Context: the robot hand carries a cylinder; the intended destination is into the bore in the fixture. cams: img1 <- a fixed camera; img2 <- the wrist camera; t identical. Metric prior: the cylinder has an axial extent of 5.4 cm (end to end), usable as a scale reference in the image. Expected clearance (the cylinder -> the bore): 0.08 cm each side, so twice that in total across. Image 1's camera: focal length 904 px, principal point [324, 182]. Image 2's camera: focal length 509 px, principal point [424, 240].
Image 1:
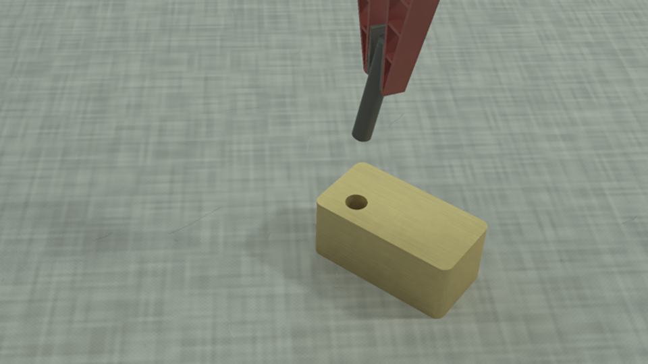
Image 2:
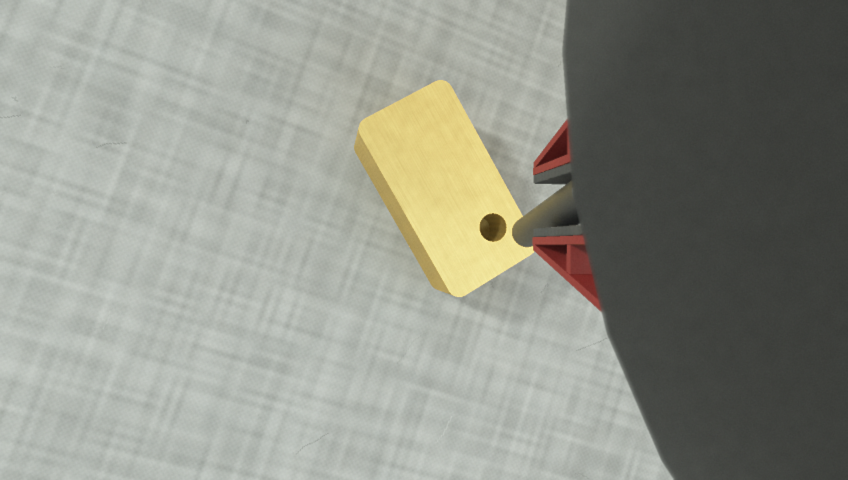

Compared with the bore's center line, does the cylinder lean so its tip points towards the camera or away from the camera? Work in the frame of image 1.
Away
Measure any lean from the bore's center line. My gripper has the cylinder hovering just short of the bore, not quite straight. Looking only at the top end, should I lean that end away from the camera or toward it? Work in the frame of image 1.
Away from the camera.
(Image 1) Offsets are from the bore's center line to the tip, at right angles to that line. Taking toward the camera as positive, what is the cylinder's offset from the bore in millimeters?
-3.7 mm
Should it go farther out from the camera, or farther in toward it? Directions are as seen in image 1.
Farther in toward the camera, 3.7 mm.
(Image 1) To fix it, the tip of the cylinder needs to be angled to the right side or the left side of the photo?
It needs to be angled to the right side.
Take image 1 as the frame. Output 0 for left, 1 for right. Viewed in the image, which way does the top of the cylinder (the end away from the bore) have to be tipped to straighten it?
0
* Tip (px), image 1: [361, 136]
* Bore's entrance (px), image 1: [356, 202]
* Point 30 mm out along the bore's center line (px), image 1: [359, 152]
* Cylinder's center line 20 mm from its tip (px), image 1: [371, 102]
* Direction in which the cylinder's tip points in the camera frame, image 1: [-0.19, 0.69, 0.70]
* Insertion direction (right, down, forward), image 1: [-0.02, 0.75, 0.66]
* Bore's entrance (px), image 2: [493, 227]
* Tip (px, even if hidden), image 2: [525, 232]
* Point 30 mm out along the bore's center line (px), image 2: [524, 223]
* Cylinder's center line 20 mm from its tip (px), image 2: [545, 221]
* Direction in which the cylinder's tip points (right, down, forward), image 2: [-0.06, 0.14, 0.99]
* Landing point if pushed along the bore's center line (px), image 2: [488, 236]
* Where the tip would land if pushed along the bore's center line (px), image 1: [357, 196]
